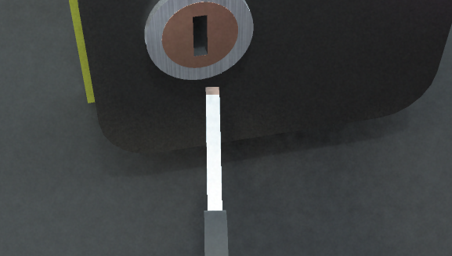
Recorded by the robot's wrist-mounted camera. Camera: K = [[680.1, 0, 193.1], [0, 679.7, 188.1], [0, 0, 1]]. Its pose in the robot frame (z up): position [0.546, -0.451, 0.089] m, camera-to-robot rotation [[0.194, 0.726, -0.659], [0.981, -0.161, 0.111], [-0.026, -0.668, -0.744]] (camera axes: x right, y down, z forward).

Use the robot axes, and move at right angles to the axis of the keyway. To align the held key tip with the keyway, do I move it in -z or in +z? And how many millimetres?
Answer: +z, 0.1 mm
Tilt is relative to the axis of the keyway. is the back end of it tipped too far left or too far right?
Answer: left
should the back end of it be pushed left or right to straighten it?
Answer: right
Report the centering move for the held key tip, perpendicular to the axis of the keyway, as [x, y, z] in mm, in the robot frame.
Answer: [0.0, 1.1, 0.1]
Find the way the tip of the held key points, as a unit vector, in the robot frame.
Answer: [-0.91, 0.18, 0.37]
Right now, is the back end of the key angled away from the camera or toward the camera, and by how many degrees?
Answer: Away from the camera, 19.0 degrees
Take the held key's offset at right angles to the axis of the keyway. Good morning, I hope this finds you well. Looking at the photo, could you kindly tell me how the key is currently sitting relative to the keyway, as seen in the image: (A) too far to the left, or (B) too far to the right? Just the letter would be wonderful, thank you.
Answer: A
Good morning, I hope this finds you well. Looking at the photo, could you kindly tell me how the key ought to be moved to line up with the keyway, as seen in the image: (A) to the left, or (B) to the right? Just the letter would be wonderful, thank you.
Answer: B
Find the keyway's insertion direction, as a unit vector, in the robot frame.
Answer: [-1.00, 0.00, 0.00]
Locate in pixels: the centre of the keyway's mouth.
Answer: (200, 36)
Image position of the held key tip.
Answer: (212, 90)
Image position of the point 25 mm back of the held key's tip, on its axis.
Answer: (214, 233)
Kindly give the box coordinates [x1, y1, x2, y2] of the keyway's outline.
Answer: [192, 14, 207, 56]
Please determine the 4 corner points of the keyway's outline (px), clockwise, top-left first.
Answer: (192, 16), (207, 14), (207, 54), (193, 56)
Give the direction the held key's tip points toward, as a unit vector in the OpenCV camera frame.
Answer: [-0.01, -0.94, 0.35]
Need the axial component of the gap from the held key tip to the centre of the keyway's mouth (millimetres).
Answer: 15.4 mm
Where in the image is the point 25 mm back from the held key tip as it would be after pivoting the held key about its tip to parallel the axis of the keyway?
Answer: (249, 200)
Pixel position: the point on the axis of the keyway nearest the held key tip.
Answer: (218, 89)
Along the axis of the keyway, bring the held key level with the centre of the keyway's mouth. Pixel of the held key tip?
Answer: (194, 37)
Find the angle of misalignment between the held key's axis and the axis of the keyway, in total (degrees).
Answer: 24.3°
